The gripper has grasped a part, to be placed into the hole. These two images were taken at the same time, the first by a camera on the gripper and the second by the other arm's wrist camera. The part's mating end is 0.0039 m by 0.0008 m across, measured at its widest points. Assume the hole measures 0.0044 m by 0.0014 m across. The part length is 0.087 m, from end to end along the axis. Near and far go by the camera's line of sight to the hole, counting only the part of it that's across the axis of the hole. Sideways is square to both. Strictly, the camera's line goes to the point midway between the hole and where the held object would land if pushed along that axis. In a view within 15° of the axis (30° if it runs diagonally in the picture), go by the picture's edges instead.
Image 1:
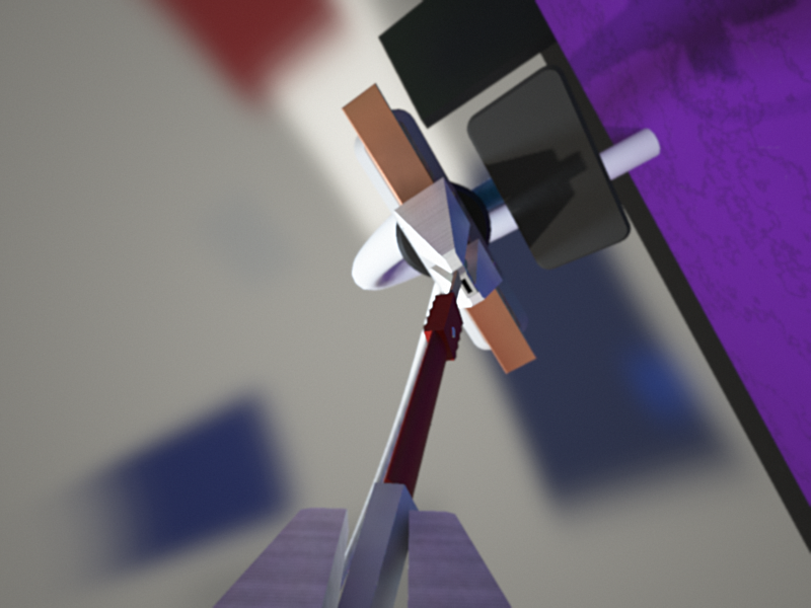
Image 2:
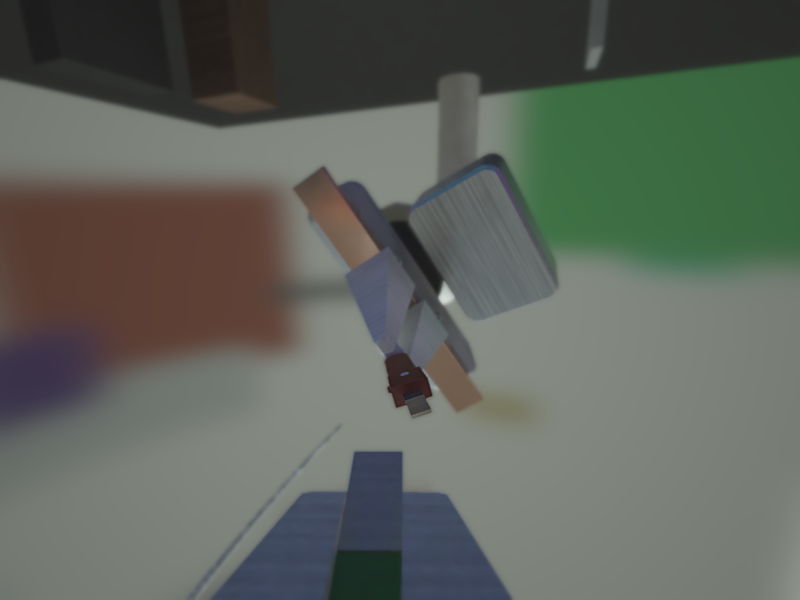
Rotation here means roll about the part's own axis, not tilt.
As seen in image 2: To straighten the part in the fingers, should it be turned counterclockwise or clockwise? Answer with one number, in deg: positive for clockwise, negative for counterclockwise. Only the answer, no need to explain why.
-19.4
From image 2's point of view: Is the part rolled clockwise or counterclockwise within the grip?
Clockwise
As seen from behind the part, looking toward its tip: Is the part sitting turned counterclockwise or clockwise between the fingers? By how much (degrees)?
Counterclockwise, 19.4°
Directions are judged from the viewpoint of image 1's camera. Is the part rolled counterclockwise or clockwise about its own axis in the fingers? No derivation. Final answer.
Counterclockwise
